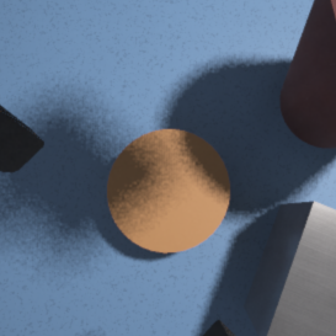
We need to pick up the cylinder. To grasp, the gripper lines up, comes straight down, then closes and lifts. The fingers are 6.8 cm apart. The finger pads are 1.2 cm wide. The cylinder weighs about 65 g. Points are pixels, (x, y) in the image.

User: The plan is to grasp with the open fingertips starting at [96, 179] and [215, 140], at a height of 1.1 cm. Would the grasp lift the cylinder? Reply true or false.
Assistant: true
